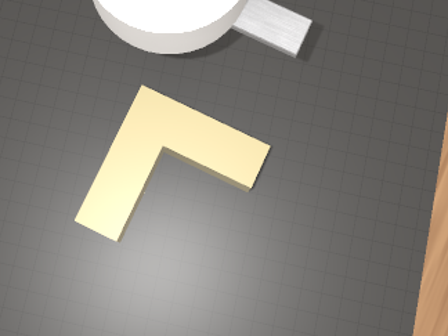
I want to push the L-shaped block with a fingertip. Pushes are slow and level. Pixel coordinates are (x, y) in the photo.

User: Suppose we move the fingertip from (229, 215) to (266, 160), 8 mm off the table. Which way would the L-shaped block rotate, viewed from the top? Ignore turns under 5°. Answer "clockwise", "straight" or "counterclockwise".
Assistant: counterclockwise
